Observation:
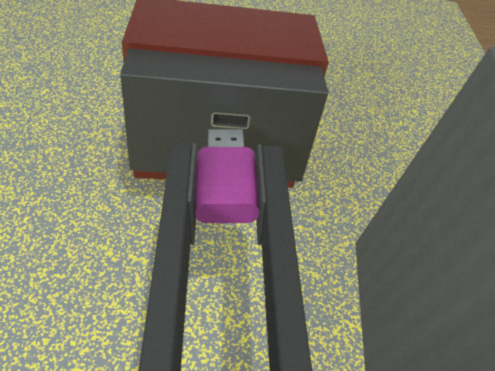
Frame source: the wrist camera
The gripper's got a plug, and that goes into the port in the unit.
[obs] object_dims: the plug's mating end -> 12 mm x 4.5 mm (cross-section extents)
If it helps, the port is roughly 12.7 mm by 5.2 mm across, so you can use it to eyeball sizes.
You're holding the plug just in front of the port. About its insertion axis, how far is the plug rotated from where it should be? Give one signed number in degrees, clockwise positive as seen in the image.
-4.4°
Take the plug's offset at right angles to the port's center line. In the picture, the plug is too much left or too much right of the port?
Too much left
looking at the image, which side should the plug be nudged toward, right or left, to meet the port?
right
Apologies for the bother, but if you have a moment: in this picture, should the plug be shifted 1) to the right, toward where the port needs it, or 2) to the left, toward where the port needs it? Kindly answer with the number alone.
1
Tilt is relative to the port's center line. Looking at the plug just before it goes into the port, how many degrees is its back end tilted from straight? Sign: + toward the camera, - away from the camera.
+2.3°
